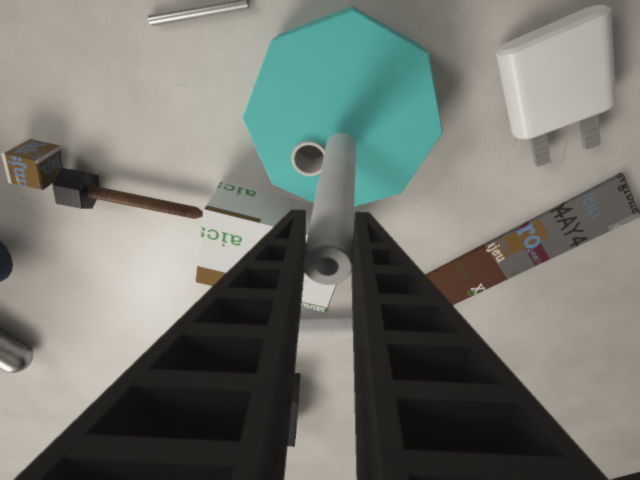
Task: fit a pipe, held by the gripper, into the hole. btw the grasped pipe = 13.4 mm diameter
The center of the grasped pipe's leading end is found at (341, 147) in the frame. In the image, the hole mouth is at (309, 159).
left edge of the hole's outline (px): (294, 157)
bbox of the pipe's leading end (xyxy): [325, 132, 356, 161]
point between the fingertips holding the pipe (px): (329, 236)
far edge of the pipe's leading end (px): (339, 161)
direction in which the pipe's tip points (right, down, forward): [0.09, -0.56, 0.82]
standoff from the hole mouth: 4.3 mm
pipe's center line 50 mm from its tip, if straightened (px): (340, 202)
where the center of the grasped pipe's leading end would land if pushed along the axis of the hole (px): (341, 144)
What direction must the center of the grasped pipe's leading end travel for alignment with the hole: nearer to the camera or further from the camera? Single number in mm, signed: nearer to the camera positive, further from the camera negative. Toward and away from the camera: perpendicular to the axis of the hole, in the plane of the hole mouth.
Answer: -9.0
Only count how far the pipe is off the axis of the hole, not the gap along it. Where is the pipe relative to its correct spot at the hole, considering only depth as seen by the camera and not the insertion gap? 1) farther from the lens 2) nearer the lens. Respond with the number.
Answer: 2
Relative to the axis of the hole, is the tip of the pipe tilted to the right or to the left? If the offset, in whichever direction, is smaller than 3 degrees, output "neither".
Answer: neither
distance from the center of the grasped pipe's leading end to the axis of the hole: 16.4 mm
